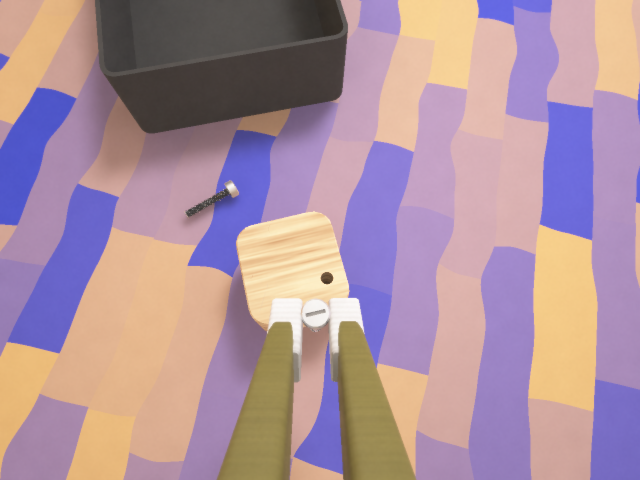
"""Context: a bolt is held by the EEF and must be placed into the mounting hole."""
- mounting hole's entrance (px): [327, 278]
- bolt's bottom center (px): [315, 325]
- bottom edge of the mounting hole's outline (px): [327, 284]
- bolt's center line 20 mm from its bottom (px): [315, 318]
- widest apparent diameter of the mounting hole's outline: 13 px
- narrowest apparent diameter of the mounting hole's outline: 12 px
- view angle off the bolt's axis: 7°

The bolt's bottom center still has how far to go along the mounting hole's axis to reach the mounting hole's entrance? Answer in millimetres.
Hard to tell from nearly end-on: roughly 21 to 42 mm. A side view would settle it.
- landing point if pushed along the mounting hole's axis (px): [315, 332]

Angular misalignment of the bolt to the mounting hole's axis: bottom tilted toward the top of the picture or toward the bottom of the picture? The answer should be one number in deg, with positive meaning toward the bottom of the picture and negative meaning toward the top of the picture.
0

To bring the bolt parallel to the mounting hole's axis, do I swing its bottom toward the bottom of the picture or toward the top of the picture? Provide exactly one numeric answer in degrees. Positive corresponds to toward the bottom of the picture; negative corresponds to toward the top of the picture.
0

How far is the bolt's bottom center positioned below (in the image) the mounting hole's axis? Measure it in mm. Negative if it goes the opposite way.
+25
